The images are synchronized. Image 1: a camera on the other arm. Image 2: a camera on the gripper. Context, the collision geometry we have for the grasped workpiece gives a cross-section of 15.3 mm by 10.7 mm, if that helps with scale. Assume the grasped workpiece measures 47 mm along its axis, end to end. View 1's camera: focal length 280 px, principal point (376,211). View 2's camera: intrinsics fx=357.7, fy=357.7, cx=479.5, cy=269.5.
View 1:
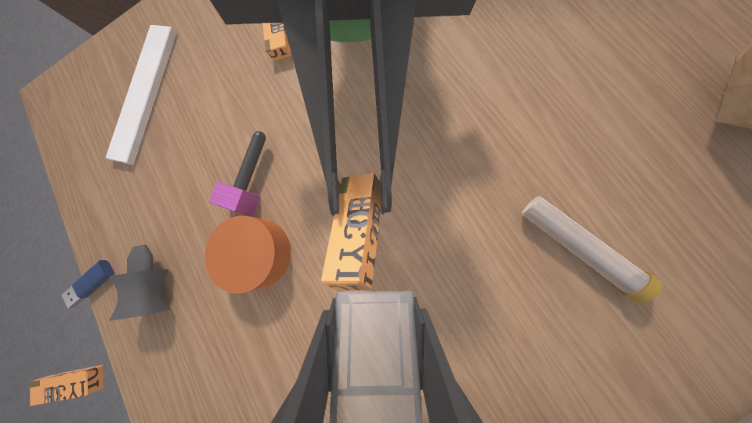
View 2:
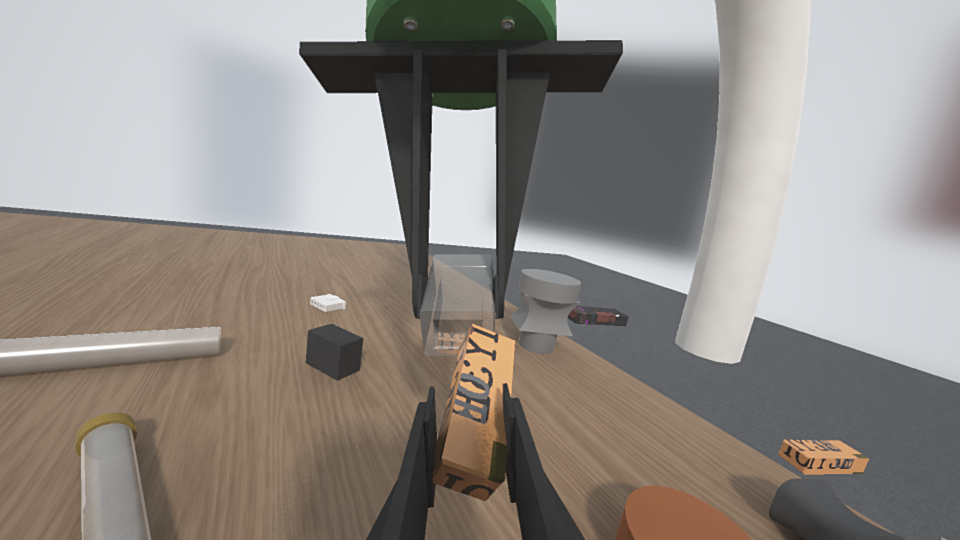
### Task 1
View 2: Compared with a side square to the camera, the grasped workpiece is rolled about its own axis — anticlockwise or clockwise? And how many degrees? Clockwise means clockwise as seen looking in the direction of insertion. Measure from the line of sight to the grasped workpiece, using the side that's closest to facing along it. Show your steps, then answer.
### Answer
Across its tip, its midline runs from (468,333) to (506,348)
Square to the camera, that would run from (467,337) to (508,344)
So it's rolled about 16° clockwise
So: Clockwise, 16°
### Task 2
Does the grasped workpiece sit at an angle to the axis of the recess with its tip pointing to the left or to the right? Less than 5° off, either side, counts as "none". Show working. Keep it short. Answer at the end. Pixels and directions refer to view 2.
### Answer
Tip at (487,341)
30 mm back along its center line: (475,419)
If it were straight, that would be at (488,420)
The difference has a component of 13.7 px to the left
At about 3.74 px/mm, that's 13.7 / 3.74 = 3.7 mm
Its rear end leans asin(3.7 / 30) = 7° that way, so its tip points to the right
So: Right
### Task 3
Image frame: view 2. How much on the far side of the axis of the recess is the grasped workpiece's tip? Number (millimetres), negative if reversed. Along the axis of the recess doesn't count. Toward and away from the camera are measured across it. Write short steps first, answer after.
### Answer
View 2: tip at (487,341), recess at (458,334)
View 1: tip at (346,286), recess at (374,298)
Let g be the gap along the axis, d the offset away from view 2's camera, and s the offset to the right in view 2
s ≈ 10.2 mm
In view 2 it looks 1.5 mm out along the axis: 0.67 g + 0.74 d - 0.04 s = 1.5
In view 1 it looks 4.0 mm out along the axis: 0.98 g - 0.19 d - 0.01 s = 4.0
Solving: g = 4.0 mm, d = -1.0 mm
So: -1.0
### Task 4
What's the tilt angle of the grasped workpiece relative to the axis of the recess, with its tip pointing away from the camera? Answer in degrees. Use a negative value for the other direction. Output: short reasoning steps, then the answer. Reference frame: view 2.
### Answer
If it were straight, the grasped workpiece would be seen about 43° from end-on
It's seen about 44° from end-on
Its rear end leans 44 - 43 = 1° further from the camera, so its tip points nearer to the camera
So: -1
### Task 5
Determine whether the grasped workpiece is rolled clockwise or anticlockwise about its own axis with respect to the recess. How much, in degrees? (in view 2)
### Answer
Clockwise, 22°
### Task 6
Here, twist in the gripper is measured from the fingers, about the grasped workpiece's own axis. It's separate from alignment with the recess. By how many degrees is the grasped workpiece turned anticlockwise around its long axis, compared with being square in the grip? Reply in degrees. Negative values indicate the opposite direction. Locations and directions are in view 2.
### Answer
-22
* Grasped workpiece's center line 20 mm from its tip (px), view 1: (354,236)
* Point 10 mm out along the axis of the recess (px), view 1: (374,270)
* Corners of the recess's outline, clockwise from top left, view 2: (432,320), (482,321), (482,347), (435,347)
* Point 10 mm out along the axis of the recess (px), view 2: (456,355)
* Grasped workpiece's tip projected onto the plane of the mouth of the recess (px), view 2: (487,333)
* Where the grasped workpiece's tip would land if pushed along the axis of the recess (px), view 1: (345,298)
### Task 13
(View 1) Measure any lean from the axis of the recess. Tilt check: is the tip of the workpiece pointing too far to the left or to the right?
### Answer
left
